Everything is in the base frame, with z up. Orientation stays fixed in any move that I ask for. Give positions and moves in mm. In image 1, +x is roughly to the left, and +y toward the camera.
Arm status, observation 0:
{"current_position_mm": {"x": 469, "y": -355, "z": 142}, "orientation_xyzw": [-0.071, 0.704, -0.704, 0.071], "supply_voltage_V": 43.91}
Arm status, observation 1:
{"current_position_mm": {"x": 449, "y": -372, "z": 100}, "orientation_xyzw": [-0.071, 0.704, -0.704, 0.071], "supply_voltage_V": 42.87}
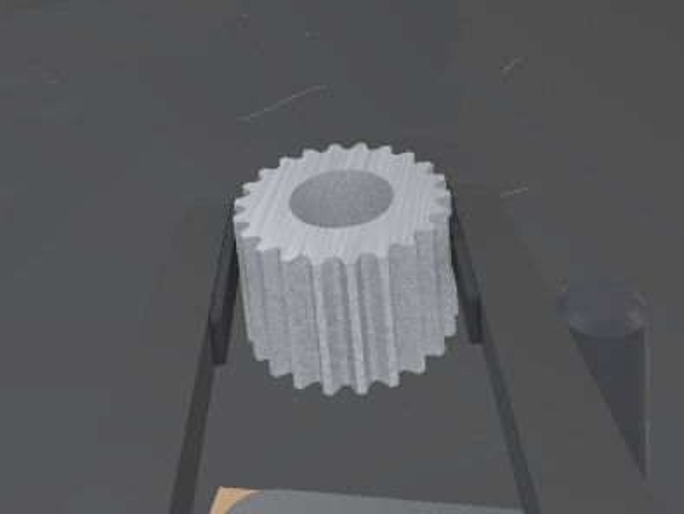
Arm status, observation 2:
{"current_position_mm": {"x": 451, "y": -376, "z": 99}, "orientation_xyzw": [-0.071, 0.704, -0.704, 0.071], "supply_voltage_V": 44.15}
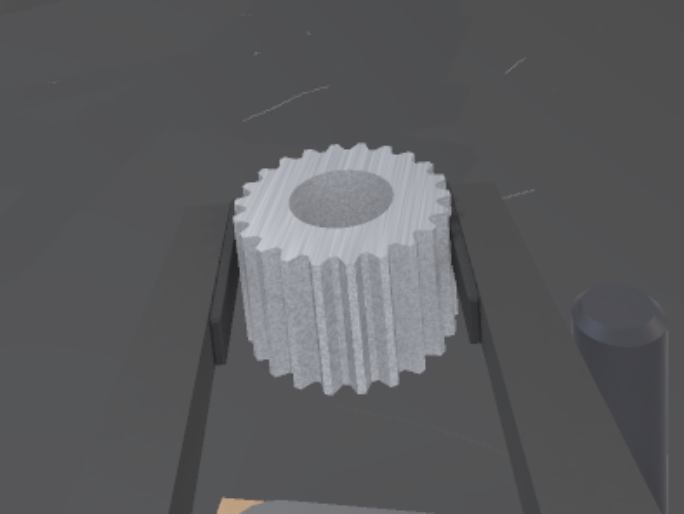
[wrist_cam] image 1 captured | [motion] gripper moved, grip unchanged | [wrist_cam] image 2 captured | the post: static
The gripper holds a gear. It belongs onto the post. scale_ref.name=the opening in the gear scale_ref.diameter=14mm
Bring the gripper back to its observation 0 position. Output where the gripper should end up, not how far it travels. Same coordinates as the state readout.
{"x": 469, "y": -355, "z": 142}
